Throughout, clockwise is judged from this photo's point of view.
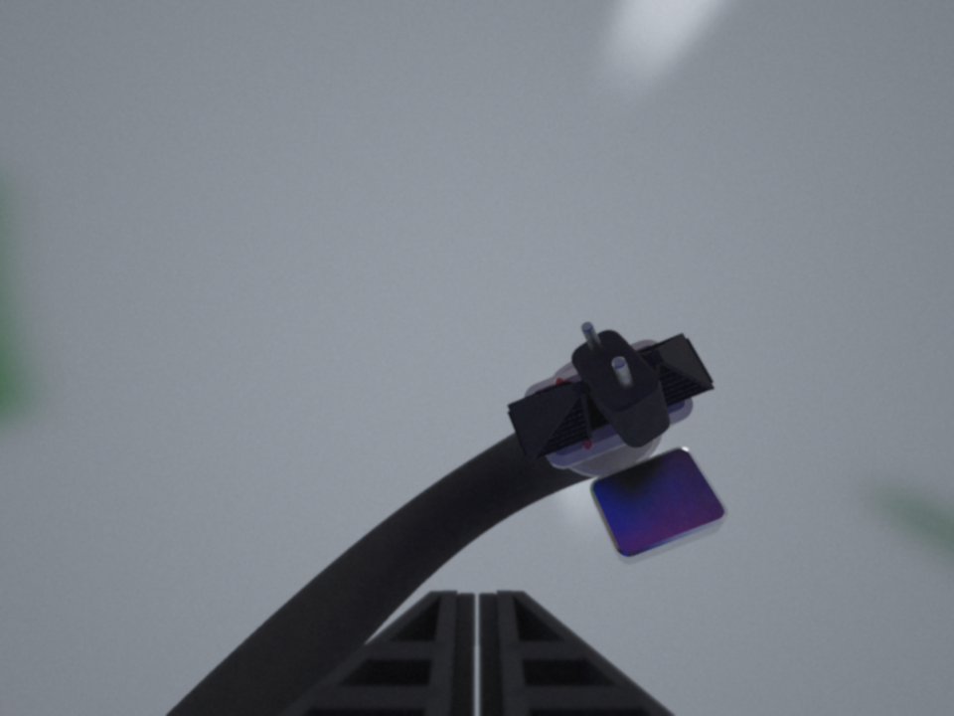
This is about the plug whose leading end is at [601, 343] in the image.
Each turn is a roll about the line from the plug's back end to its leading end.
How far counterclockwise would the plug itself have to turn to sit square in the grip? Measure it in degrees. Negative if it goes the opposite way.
-9
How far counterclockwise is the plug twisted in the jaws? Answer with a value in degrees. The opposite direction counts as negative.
9
